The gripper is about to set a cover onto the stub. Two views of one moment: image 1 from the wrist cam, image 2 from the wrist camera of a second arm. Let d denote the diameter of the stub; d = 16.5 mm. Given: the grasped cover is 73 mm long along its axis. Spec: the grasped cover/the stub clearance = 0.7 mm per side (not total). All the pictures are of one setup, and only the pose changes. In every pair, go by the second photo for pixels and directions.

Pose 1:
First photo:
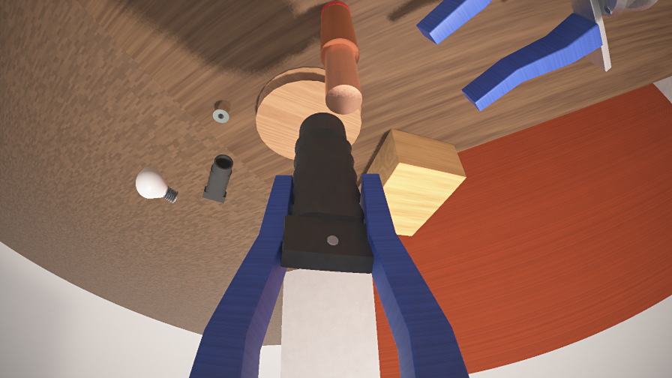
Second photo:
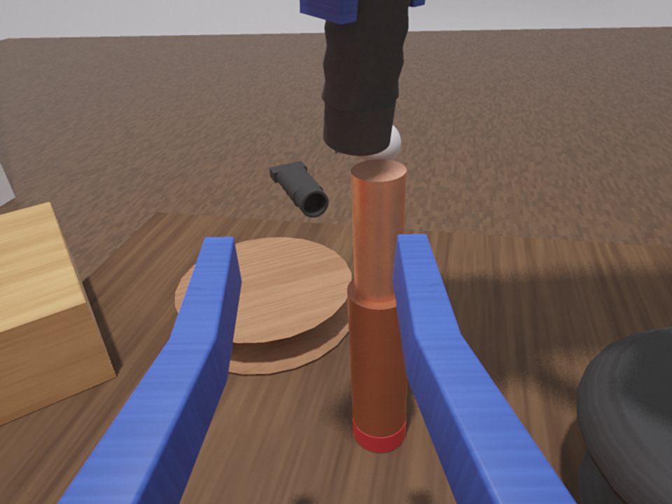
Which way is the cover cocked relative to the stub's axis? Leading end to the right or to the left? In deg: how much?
Left, 6°

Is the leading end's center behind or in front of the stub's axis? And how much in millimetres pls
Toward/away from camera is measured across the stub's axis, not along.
Behind, 18.1 mm

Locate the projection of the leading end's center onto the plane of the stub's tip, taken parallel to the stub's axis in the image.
[356, 148]

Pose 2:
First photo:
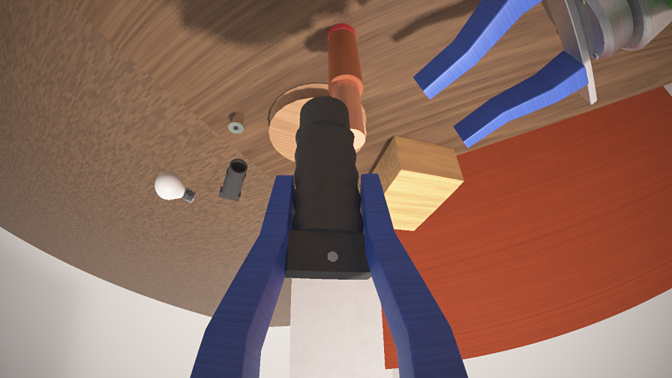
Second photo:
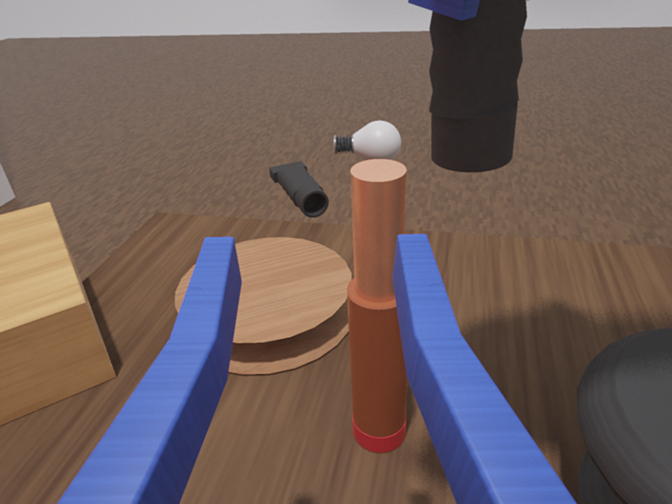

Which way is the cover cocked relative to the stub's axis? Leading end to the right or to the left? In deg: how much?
Right, 3°

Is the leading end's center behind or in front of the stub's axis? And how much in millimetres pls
In front, 2.2 mm

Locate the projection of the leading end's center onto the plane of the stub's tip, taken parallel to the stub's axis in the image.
[469, 174]

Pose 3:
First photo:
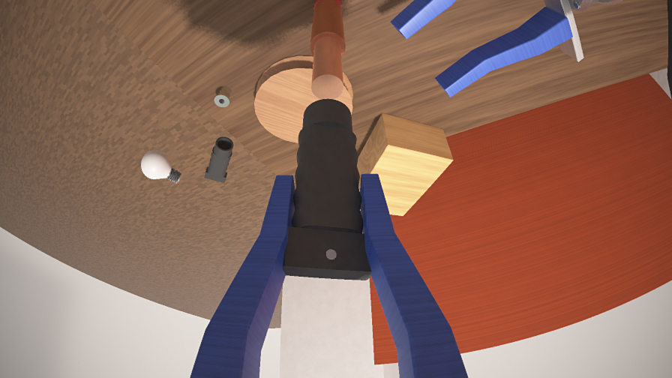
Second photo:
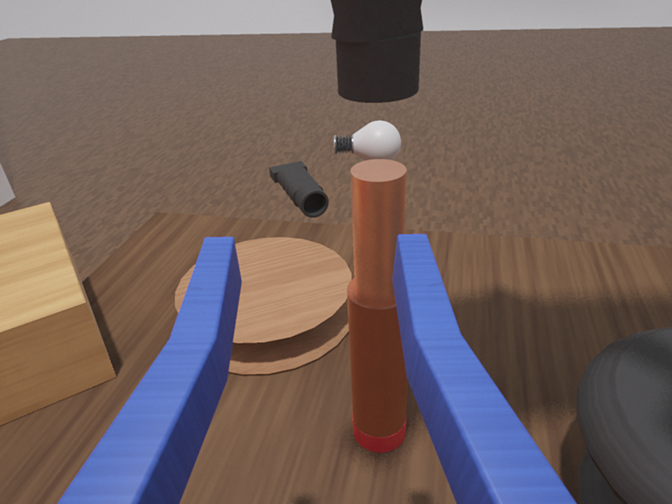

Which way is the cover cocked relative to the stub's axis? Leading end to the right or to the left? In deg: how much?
0°

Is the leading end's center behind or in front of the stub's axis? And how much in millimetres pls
0.0 mm

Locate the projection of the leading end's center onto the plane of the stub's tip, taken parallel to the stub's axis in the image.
[378, 169]

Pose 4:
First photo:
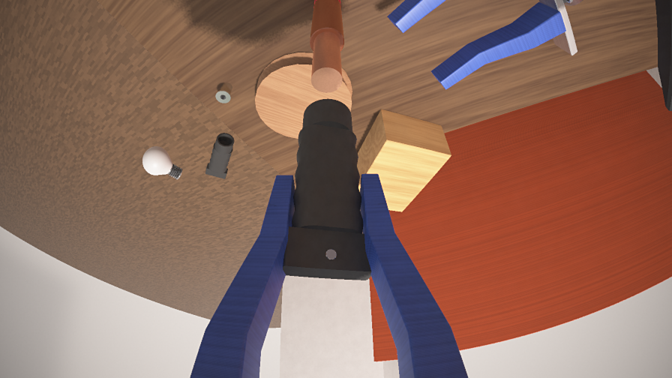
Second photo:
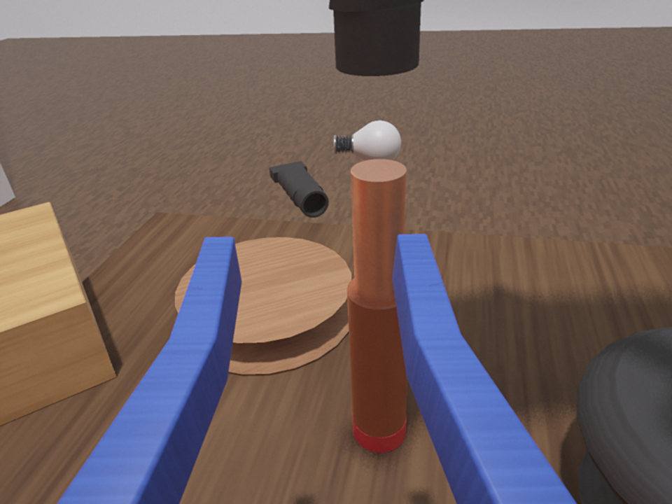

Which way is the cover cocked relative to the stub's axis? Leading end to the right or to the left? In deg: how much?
0°

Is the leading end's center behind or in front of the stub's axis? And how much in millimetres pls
In front, 0.3 mm

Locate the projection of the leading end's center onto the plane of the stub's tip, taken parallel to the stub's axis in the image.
[377, 170]
